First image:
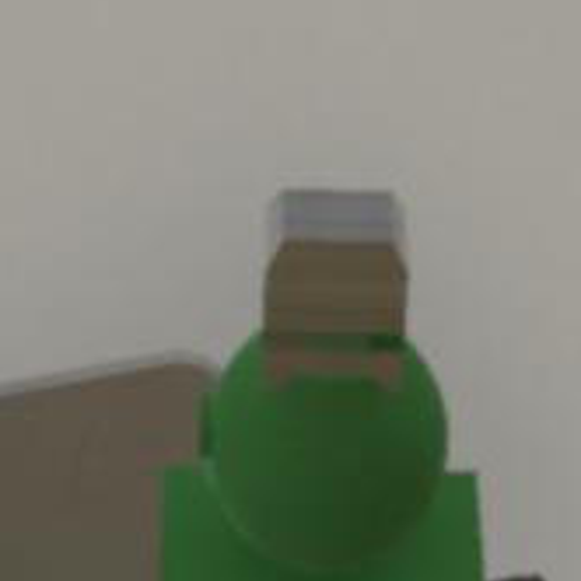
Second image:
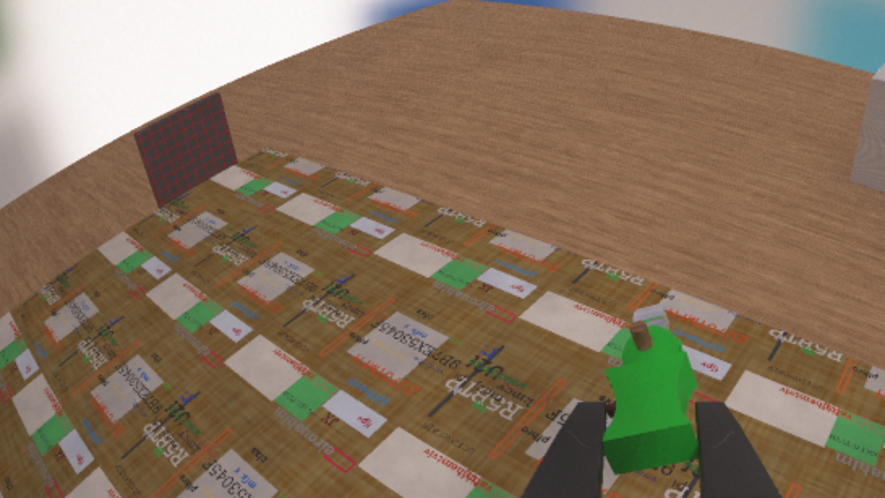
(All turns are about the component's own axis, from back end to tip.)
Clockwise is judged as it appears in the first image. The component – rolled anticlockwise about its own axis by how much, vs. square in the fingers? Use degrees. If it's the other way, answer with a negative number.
-17
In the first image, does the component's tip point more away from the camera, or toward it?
toward
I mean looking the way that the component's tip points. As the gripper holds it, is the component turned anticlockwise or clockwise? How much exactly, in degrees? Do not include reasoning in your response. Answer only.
17 degrees anticlockwise
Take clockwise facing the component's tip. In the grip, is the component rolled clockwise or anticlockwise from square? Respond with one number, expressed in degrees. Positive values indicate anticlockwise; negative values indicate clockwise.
-17
